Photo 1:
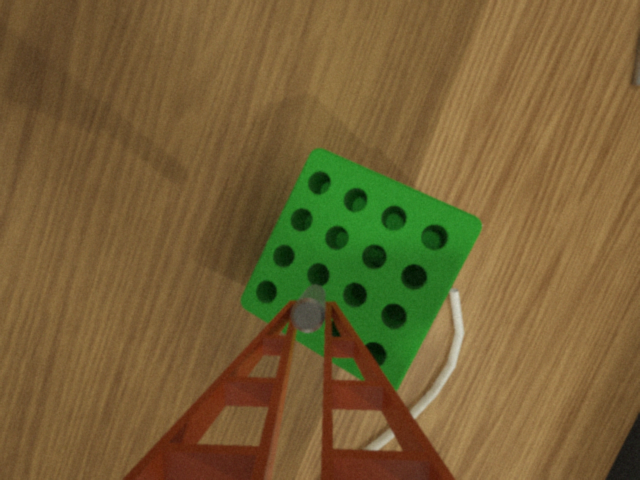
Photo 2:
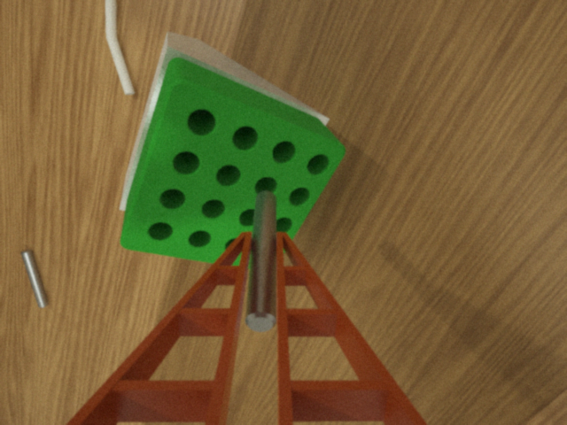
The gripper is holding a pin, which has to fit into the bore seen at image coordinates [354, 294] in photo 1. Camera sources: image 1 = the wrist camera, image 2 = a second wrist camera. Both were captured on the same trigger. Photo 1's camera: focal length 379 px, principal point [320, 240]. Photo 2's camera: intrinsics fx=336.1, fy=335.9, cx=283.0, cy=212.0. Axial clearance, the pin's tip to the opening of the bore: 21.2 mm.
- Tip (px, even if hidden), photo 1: [315, 295]
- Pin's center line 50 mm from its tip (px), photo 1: [310, 308]
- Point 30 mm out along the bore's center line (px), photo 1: [341, 301]
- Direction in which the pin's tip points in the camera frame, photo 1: [0.02, 0.06, 1.00]
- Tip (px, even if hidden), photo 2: [266, 198]
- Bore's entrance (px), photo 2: [228, 176]
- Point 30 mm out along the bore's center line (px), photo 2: [238, 211]
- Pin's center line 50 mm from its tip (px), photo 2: [262, 283]
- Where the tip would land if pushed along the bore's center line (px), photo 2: [256, 175]
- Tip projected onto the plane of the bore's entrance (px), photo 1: [327, 291]
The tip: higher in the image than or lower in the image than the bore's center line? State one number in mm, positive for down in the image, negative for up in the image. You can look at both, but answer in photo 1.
-1.3
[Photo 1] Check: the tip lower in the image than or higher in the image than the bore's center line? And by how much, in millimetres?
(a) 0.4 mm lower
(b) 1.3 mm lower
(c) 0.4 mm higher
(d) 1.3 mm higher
d
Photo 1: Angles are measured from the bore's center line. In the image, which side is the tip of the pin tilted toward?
Left
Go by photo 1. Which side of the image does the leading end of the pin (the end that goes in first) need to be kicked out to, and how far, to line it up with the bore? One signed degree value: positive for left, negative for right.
-15°
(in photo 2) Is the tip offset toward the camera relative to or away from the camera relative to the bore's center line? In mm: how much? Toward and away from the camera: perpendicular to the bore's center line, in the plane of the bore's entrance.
Away, 4.3 mm
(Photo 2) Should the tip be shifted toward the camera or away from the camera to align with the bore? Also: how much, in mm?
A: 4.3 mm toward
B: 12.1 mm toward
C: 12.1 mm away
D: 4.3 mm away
A
